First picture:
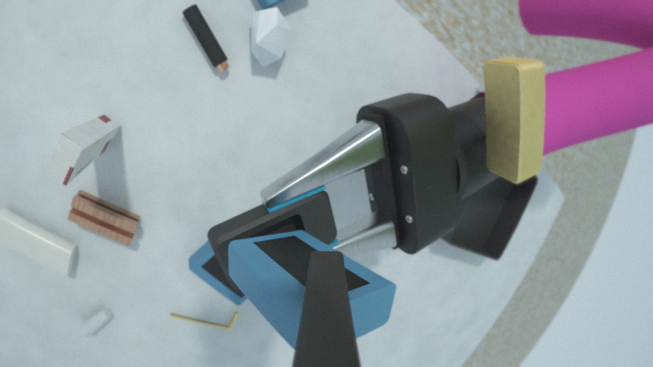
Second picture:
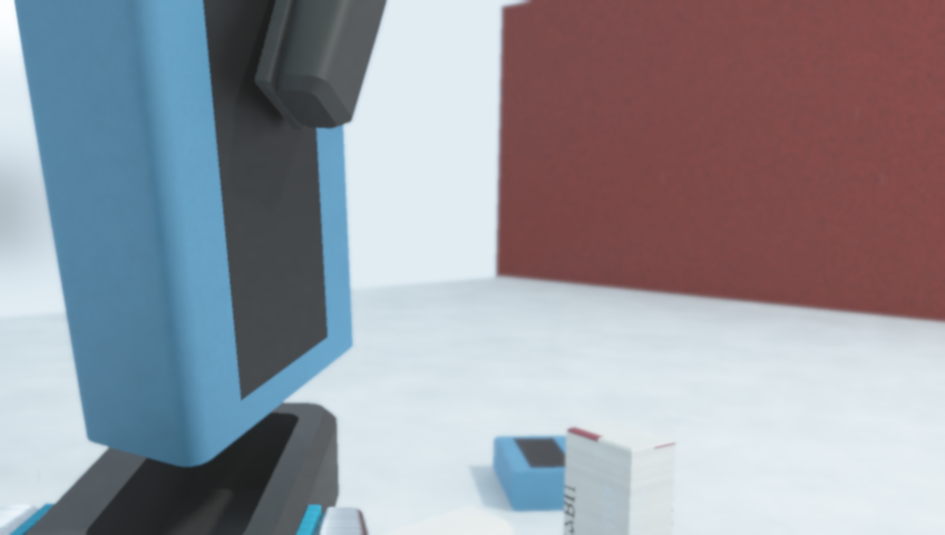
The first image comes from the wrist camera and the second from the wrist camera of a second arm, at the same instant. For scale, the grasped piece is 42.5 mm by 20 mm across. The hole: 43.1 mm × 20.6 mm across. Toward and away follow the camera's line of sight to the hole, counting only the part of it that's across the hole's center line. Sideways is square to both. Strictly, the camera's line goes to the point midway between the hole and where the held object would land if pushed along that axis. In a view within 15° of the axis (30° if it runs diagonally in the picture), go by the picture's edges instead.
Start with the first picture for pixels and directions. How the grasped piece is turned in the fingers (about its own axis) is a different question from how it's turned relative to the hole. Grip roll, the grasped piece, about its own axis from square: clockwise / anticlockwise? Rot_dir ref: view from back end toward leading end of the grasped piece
clockwise

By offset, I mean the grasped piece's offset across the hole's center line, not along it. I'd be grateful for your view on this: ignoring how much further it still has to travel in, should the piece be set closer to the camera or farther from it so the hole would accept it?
farther

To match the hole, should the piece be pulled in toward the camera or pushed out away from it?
Pushed out

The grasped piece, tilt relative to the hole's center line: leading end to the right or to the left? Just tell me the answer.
left

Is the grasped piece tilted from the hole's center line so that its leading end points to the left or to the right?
left

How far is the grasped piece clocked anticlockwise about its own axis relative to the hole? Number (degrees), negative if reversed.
-22

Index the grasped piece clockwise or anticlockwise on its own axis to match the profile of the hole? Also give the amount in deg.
22° anticlockwise

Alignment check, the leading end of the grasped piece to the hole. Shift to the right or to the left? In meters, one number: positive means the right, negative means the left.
0.0034

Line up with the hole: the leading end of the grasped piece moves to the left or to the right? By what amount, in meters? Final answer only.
0.0034 m right

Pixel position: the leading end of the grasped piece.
[268, 253]

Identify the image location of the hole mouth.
[270, 245]

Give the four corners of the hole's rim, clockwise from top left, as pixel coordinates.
[226, 247], [299, 212], [309, 242], [240, 277]

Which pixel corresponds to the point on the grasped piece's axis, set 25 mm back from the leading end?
[296, 276]

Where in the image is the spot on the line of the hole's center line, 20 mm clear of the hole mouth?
[285, 263]

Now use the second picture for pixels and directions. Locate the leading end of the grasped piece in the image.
[234, 384]

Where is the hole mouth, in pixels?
[207, 467]

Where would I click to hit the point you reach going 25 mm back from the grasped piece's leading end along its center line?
[218, 227]

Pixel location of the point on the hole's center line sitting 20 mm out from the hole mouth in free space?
[199, 339]

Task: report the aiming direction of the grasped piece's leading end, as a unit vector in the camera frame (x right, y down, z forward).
[-0.01, 0.94, 0.35]

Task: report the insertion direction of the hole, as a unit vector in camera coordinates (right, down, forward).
[-0.01, 0.97, 0.23]

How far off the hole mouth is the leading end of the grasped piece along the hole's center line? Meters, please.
0.0115 m

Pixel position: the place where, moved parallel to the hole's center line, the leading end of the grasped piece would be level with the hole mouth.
[238, 454]

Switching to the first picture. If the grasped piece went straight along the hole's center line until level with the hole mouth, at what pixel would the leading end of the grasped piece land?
[260, 243]
